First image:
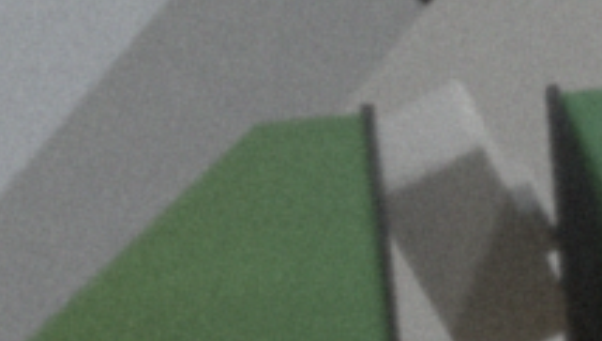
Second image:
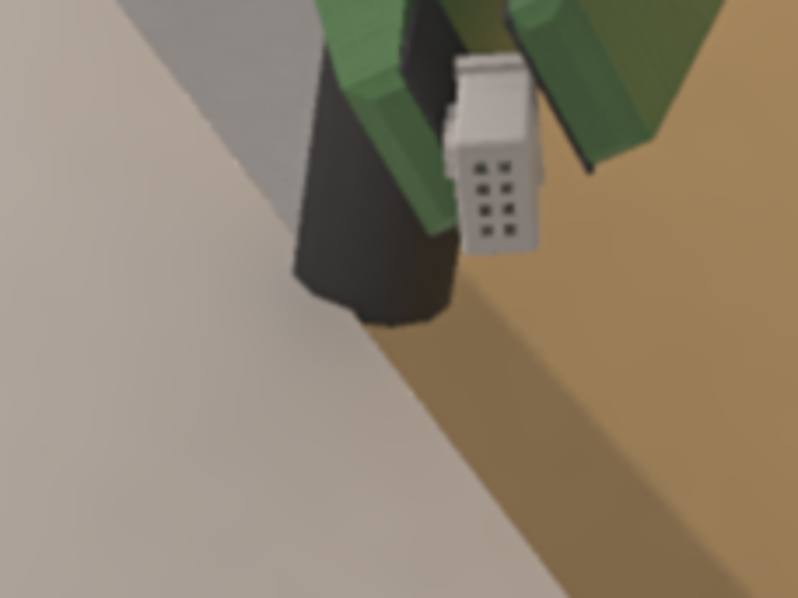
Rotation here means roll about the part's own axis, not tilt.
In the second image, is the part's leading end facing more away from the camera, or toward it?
toward
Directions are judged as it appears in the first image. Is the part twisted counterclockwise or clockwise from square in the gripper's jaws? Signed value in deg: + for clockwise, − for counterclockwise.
-22.7
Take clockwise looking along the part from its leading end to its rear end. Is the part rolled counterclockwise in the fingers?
no
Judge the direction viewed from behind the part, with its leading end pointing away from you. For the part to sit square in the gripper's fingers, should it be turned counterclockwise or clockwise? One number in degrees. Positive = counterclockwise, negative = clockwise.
-22.7
